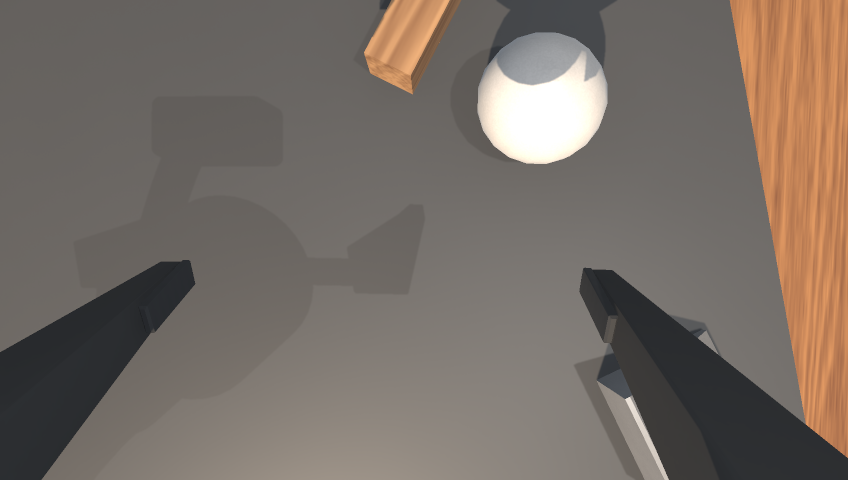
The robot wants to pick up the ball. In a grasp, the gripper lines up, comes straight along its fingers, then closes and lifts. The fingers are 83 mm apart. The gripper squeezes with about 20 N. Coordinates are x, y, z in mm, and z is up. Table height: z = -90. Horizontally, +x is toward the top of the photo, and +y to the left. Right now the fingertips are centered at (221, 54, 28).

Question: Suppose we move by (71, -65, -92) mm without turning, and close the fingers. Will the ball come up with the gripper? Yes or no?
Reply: Yes

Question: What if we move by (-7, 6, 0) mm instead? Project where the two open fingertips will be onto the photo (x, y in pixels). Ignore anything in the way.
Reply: (164, 303) and (552, 311)

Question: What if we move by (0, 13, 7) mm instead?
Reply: (113, 271) and (525, 279)

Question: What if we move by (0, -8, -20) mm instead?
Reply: (264, 271) and (590, 278)

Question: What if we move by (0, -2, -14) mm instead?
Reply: (229, 271) and (572, 278)
